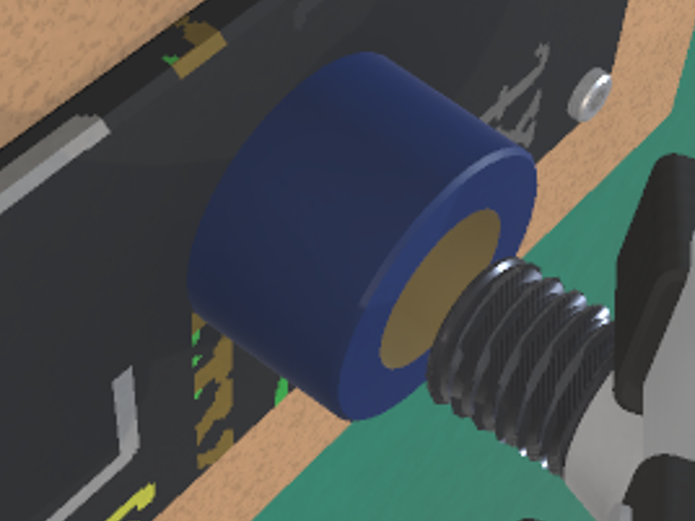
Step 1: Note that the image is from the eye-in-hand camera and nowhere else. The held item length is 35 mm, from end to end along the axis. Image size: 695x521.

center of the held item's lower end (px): (474, 326)
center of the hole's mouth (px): (441, 289)
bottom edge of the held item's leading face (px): (430, 396)
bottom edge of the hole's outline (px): (387, 367)
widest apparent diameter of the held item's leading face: 164 px
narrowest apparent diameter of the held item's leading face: 60 px
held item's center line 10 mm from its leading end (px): (591, 397)
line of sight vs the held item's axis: 69°
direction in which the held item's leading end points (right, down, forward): [-0.82, -0.49, 0.28]
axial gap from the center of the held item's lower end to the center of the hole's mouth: 3 mm
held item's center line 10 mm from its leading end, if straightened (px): (589, 406)
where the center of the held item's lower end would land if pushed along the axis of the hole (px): (437, 300)
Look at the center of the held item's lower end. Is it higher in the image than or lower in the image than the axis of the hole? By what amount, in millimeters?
1 mm lower
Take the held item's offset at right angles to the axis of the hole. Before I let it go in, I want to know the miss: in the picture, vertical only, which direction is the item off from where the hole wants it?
Down
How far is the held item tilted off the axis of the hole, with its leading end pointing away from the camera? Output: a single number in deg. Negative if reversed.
4
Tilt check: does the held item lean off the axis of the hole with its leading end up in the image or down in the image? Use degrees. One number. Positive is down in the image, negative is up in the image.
3
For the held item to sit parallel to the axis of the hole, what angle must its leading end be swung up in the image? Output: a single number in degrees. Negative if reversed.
3
